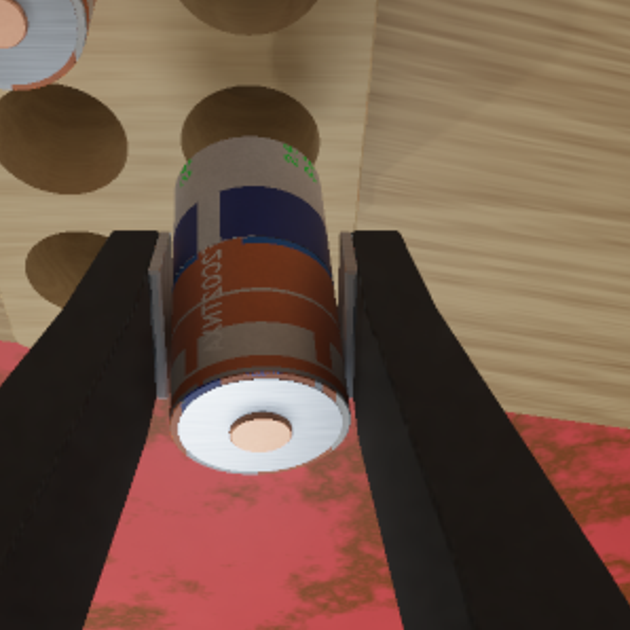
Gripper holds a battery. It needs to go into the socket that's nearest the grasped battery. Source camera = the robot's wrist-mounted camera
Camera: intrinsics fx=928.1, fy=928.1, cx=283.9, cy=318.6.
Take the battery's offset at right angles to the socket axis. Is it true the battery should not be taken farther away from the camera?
No
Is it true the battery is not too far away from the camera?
Yes
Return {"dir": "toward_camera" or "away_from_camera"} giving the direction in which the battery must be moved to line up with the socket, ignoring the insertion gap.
{"dir": "away_from_camera"}
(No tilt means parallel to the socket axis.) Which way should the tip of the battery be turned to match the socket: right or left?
Right
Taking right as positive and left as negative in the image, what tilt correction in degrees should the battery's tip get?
4°
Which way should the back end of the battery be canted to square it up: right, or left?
It should be canted left.
